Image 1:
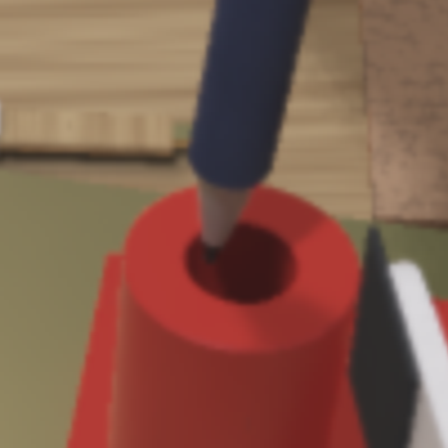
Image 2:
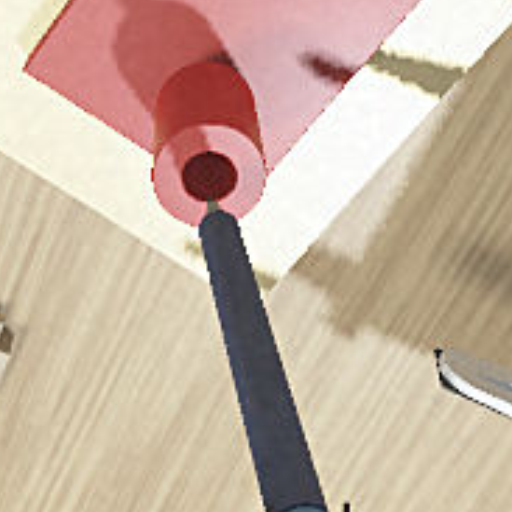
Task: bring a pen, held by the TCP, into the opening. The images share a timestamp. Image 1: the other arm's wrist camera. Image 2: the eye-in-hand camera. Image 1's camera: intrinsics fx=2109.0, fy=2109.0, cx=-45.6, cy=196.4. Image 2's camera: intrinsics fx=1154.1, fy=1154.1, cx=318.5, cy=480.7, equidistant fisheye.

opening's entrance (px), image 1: (241,261)
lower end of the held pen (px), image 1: (209,261)
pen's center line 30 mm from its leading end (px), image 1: (251,56)
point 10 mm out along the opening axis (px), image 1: (250,193)
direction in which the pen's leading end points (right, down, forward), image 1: [-0.04, 0.67, 0.74]
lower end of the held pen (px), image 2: (210,198)
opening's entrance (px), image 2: (209,177)
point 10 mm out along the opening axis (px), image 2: (210,195)
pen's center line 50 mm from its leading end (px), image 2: (240,307)
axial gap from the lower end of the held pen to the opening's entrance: 2 mm
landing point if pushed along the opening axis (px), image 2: (210,195)
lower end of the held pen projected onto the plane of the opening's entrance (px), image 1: (207,275)
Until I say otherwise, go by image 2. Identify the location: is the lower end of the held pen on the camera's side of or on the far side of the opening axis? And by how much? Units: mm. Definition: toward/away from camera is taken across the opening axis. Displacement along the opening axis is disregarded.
far side, 4 mm
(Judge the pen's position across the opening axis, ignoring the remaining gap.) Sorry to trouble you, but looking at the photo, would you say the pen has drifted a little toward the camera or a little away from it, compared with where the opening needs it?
away
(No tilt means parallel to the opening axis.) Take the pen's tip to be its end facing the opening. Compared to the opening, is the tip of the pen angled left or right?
Left.
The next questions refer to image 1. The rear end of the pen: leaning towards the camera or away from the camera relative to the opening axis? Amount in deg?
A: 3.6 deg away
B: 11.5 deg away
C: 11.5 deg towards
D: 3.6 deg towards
D
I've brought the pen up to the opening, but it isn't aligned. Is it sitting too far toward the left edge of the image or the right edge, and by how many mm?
The left edge, 3 mm
